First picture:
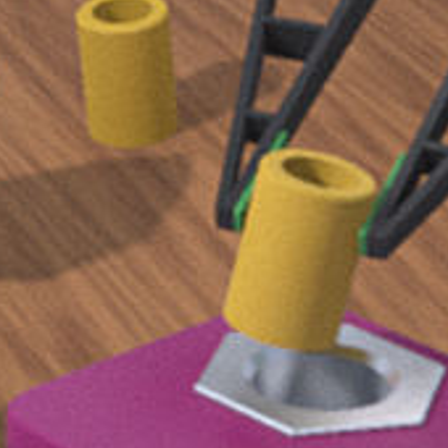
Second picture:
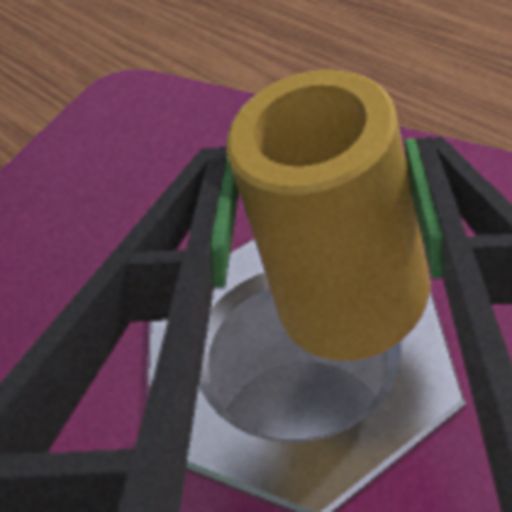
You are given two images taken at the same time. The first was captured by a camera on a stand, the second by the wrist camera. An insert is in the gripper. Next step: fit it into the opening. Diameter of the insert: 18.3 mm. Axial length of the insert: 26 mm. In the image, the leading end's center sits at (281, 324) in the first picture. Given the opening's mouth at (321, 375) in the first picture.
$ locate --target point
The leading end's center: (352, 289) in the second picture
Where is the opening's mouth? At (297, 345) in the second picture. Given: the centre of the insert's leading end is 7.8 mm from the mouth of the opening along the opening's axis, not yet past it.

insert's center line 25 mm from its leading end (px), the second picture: (311, 130)
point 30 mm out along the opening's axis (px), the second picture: (284, 144)
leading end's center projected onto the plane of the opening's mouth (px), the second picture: (354, 337)
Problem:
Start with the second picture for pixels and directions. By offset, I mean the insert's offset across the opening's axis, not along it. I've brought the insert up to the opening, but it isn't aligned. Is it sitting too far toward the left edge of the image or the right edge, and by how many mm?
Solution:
The right edge, 6.9 mm
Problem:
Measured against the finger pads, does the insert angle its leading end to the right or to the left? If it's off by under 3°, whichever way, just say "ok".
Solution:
right
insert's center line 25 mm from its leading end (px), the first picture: (318, 178)
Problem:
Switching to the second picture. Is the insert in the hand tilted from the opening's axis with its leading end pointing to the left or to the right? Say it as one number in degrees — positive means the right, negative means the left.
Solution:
9
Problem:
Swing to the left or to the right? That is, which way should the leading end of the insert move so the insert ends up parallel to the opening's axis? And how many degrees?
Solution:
left, 9°
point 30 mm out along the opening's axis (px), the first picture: (334, 198)
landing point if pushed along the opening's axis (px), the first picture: (278, 368)
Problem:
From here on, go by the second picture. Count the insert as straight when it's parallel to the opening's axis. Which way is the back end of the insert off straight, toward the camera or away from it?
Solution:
Toward the camera, by 4°.
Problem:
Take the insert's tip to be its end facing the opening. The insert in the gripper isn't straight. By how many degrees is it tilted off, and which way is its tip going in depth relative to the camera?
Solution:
4°, tip away from the camera
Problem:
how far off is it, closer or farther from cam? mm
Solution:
farther, 0.7 mm
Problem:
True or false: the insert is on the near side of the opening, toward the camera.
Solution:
False
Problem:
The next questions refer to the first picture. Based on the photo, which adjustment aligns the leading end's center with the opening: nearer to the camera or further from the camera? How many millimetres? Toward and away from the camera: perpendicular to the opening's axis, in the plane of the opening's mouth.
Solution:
nearer, 1.3 mm
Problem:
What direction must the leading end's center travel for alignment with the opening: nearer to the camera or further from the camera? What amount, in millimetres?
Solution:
nearer, 1.3 mm
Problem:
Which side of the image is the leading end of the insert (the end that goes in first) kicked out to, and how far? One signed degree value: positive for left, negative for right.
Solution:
10°
